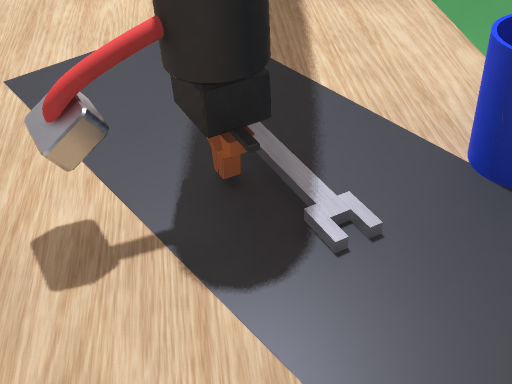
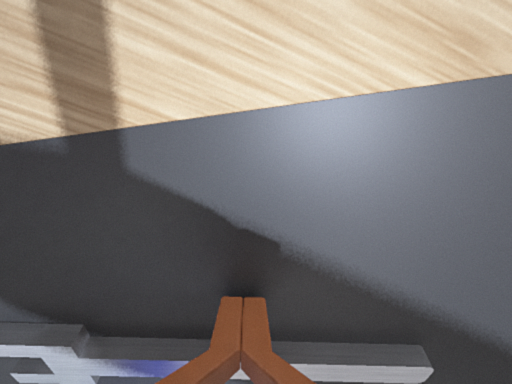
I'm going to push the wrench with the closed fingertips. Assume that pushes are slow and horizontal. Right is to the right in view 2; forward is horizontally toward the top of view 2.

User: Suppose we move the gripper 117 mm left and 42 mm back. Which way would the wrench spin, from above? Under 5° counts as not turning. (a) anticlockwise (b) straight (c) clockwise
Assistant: a

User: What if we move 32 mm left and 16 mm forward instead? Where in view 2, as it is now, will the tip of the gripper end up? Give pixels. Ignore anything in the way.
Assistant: (160, 283)

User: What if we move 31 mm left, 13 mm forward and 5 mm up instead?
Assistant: (159, 300)

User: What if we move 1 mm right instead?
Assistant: (244, 308)

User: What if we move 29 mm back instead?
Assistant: (244, 344)
